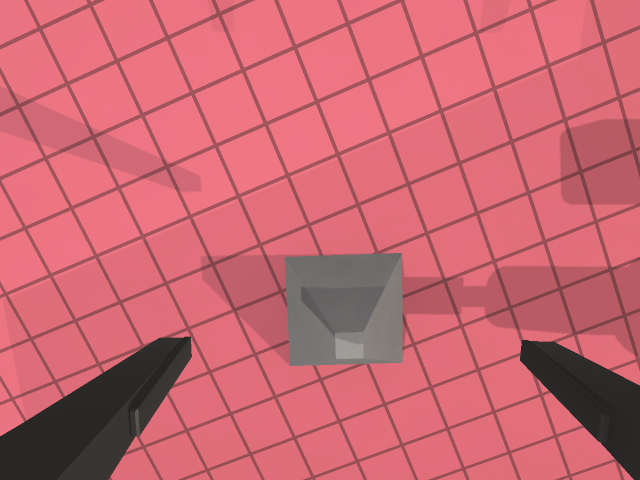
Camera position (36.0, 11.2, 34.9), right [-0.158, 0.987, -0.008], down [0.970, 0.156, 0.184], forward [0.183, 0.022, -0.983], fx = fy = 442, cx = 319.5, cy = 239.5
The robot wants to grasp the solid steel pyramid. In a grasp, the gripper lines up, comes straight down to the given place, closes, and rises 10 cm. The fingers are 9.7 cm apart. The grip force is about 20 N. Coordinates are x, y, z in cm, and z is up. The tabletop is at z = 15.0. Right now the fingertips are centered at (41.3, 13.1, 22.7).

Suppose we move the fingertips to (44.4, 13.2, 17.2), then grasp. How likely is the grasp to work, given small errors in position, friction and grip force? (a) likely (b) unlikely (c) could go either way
c
